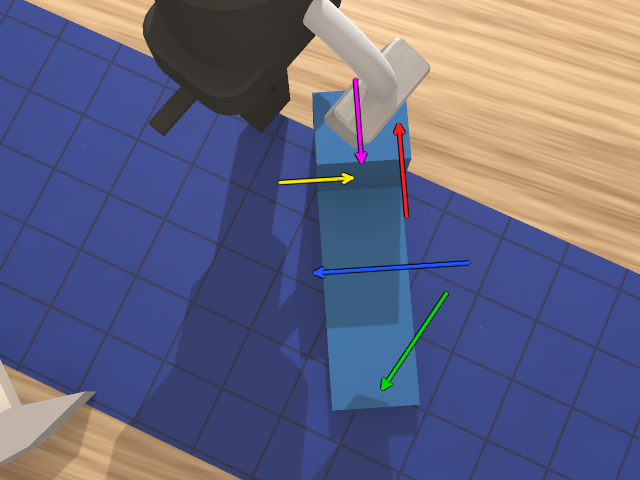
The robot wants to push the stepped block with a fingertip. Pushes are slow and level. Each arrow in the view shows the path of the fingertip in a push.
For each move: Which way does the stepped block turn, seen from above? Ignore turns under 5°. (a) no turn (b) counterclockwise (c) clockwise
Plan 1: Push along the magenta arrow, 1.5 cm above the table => a
